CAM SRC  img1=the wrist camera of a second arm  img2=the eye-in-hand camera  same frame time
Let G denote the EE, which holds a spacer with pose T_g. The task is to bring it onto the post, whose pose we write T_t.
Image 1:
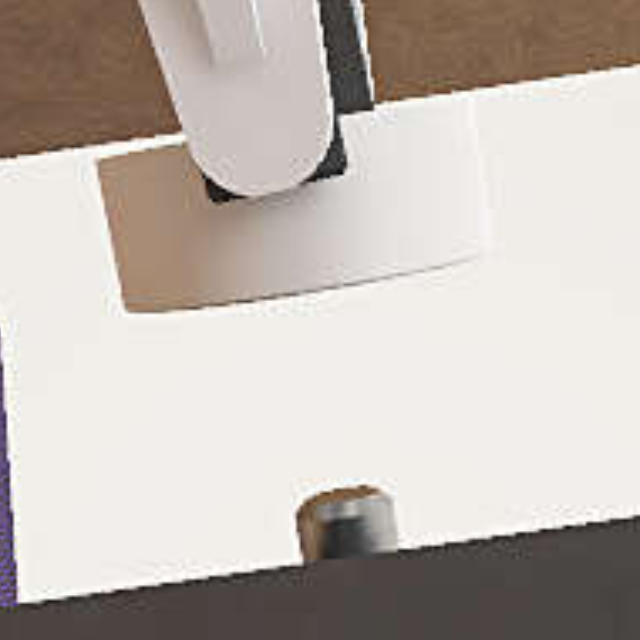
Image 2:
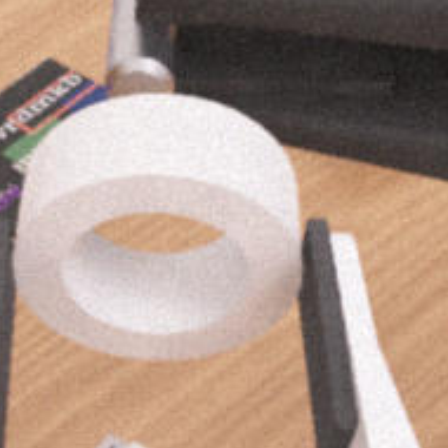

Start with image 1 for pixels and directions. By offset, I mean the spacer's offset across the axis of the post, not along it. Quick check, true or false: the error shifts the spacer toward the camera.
True
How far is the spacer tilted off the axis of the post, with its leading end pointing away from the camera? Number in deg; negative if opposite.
0
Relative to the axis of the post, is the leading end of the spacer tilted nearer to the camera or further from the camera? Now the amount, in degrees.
0°
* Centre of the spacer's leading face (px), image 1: (308, 280)
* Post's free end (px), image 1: (341, 494)
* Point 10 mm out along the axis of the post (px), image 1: (321, 372)
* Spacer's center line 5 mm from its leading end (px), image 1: (297, 213)
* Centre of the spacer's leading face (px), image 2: (159, 196)
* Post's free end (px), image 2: (138, 91)
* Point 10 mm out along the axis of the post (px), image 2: (135, 150)
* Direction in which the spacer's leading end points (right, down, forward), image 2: [0.05, -0.75, 0.66]
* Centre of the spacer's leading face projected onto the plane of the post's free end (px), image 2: (164, 88)
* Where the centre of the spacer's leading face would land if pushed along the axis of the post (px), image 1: (344, 501)
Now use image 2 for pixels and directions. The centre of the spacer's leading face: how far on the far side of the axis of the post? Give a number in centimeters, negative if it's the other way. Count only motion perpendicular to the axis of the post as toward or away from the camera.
-0.06
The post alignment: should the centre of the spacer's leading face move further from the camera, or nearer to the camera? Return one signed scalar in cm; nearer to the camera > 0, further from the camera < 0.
-0.06
